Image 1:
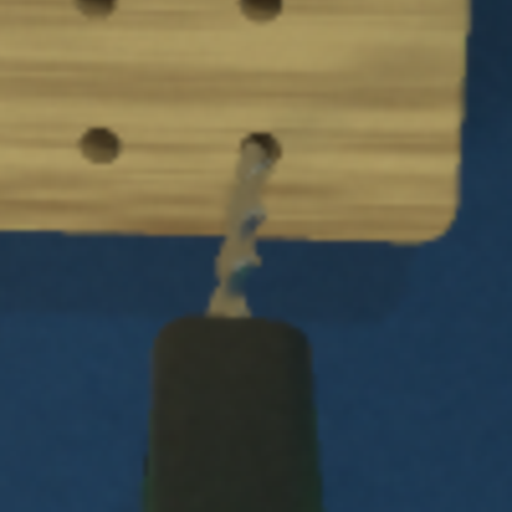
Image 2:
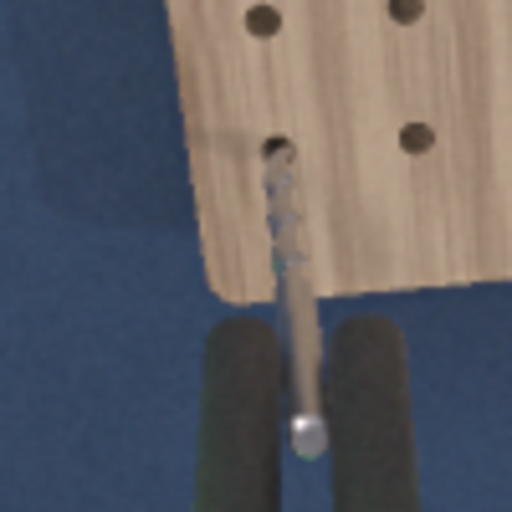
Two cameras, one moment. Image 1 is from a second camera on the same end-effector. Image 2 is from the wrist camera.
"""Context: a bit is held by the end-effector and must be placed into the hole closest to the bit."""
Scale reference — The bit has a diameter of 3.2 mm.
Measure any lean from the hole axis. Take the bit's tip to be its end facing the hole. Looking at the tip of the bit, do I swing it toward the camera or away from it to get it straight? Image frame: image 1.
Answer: Toward
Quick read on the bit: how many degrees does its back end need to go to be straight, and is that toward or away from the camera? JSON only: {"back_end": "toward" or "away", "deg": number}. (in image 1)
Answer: {"back_end": "away", "deg": 3}
